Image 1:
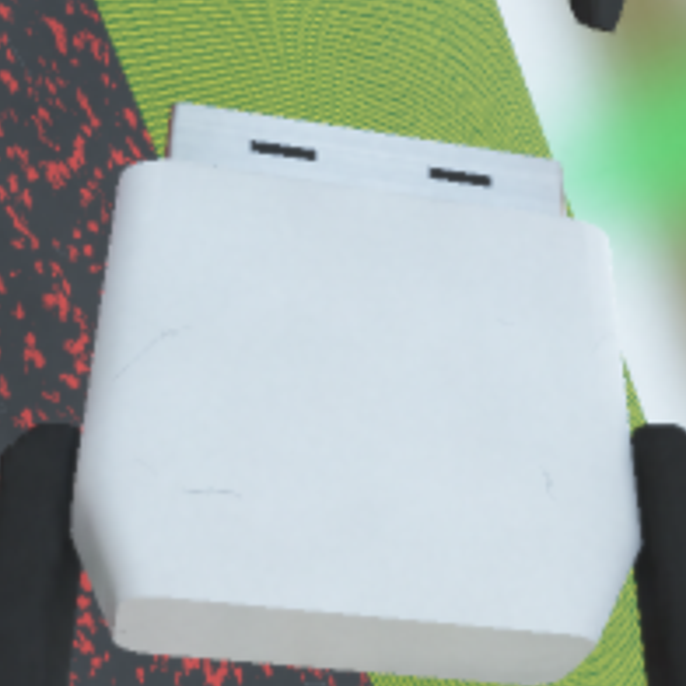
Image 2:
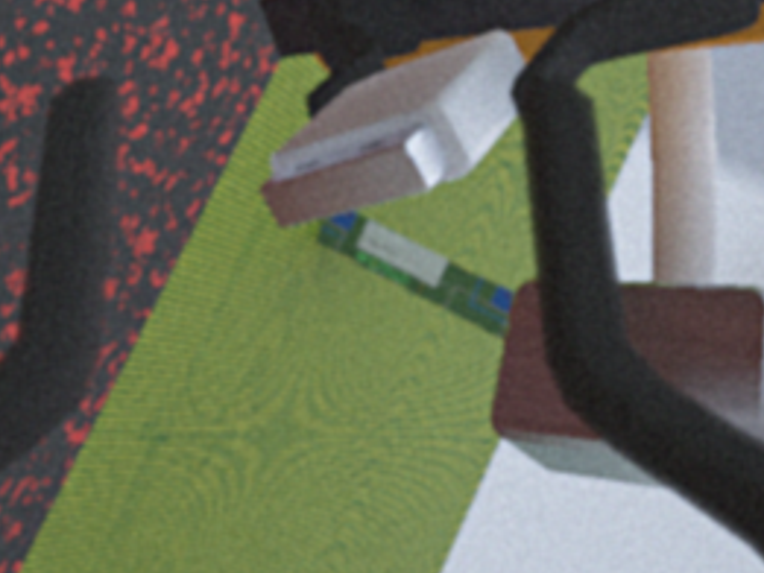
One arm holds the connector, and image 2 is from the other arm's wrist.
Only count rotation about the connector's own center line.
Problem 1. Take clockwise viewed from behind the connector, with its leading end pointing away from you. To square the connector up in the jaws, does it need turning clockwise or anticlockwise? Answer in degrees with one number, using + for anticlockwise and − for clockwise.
12

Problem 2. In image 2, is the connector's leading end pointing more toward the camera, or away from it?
Toward

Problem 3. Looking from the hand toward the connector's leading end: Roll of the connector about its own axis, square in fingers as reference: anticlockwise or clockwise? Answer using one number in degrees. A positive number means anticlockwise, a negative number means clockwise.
-12
